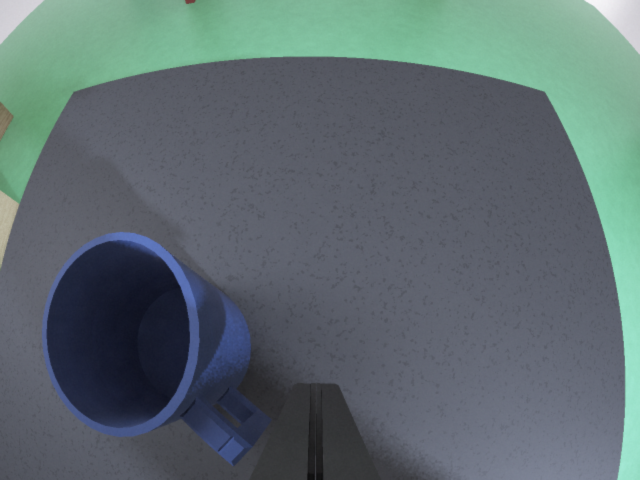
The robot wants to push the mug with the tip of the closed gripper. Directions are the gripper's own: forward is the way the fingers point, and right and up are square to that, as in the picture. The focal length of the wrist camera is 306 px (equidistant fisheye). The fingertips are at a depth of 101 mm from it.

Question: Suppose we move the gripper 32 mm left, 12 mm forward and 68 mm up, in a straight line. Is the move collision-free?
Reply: Yes.

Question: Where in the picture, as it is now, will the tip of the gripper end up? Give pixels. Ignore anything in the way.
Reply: [225, 192]

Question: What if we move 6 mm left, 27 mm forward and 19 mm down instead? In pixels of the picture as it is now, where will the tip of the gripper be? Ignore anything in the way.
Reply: [302, 384]

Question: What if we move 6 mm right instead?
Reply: [333, 387]

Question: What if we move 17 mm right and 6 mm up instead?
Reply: [364, 372]

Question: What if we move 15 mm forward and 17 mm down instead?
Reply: [316, 397]
